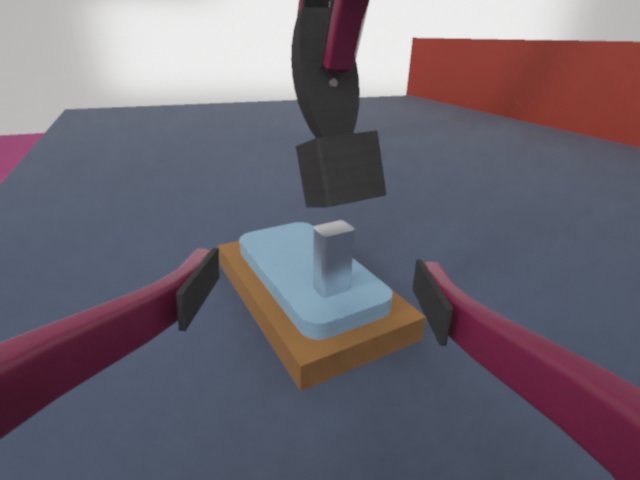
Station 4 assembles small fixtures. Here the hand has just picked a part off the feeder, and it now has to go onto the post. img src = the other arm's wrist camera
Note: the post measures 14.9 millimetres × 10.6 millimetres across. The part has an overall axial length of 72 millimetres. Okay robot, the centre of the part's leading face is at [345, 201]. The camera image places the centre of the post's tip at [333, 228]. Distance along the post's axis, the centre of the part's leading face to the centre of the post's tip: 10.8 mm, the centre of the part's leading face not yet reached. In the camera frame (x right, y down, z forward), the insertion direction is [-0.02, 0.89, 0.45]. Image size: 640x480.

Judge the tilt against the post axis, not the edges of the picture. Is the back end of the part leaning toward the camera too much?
No

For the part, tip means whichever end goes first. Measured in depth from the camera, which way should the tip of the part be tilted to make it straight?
Away from the camera

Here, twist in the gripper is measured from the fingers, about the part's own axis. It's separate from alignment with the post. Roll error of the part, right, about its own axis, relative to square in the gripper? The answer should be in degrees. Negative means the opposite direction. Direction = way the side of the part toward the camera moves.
1

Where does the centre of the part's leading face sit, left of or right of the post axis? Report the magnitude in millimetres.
Right, 4 mm

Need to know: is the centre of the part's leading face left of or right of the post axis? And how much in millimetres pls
Right, 4 mm

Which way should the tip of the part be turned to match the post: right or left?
Left

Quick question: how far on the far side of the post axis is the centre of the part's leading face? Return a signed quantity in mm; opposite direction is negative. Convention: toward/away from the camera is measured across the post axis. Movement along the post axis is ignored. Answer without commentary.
3

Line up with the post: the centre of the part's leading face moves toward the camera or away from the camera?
Toward

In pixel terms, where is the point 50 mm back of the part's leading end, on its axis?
[324, 72]

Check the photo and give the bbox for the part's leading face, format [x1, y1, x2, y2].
[304, 195, 388, 207]

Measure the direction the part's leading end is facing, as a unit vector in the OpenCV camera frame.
[0.17, 0.98, 0.15]

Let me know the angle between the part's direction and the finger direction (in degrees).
39°

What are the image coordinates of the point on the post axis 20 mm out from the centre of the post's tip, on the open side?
[335, 181]

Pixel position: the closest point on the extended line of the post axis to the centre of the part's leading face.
[334, 203]

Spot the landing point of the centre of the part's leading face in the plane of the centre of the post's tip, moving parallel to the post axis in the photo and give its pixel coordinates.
[344, 225]
